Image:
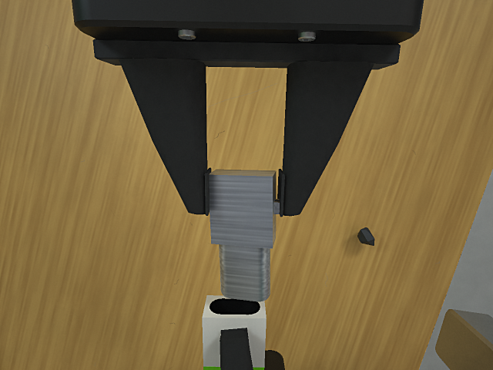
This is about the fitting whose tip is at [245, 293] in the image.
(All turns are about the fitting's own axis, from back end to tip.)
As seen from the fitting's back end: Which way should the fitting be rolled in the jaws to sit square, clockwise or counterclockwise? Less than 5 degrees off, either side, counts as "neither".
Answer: counterclockwise
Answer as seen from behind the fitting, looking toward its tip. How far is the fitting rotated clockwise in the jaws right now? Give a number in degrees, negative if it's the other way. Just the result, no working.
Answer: +12
